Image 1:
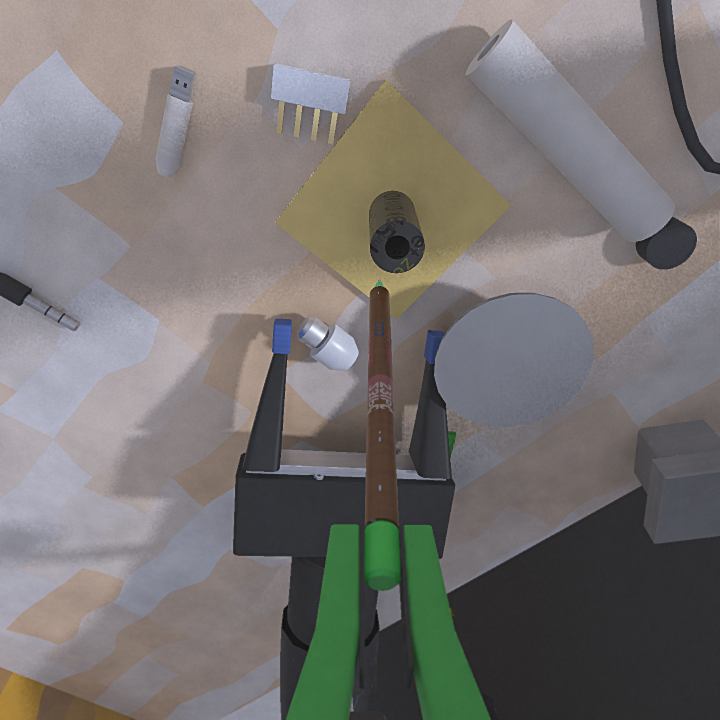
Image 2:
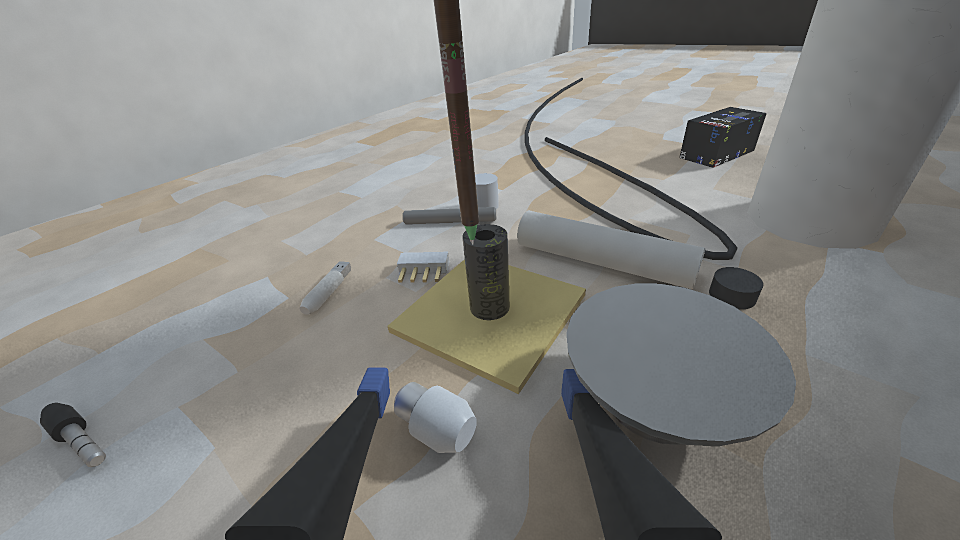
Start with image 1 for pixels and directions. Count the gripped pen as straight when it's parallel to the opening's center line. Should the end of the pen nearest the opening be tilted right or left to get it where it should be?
left
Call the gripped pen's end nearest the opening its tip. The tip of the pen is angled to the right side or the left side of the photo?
It is angled to the right side.
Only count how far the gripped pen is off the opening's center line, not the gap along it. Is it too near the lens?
No
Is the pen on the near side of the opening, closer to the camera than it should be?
No
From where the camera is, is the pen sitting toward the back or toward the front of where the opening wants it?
back
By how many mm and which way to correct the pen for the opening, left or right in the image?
9 mm right
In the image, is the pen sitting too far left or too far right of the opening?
Left
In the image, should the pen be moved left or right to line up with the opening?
Right
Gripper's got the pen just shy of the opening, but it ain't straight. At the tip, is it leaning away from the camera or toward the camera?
Toward
